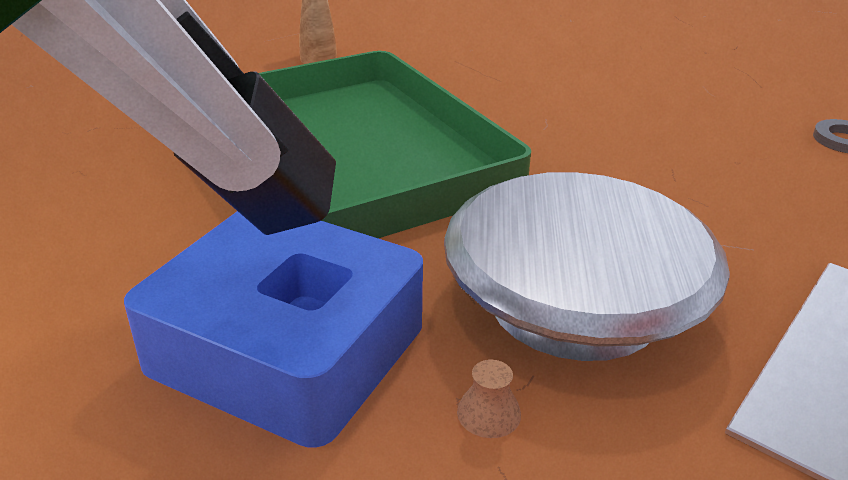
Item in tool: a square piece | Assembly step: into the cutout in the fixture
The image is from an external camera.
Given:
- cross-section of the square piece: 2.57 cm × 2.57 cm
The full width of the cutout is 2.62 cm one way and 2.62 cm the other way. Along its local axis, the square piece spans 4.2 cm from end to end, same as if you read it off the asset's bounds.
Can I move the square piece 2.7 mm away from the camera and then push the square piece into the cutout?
Not yet. Swing the square piece's upper end 30° right and 16° away from the camera, pivoting on its leading end. Roll it 20° clockwise, as seen from its upper end. Then make that move, and slide it straight in.
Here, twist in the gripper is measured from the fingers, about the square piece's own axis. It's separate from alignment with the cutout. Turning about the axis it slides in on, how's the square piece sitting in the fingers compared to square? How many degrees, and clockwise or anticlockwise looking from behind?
29 degrees clockwise
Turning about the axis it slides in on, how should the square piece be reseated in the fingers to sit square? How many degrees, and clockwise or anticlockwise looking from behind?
29 degrees anticlockwise
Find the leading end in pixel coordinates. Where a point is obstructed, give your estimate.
(299, 196)
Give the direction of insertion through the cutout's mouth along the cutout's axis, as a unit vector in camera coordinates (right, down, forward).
[-0.02, 0.83, 0.56]
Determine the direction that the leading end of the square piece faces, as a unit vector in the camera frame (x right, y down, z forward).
[0.43, 0.52, 0.74]
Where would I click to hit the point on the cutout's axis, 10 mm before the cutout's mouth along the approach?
(303, 257)
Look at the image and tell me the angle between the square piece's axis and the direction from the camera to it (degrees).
51°
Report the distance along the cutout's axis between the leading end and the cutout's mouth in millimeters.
35.6 mm
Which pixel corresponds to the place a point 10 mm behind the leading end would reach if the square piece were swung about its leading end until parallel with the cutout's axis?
(296, 168)
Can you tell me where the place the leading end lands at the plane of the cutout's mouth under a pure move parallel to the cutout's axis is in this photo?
(307, 285)
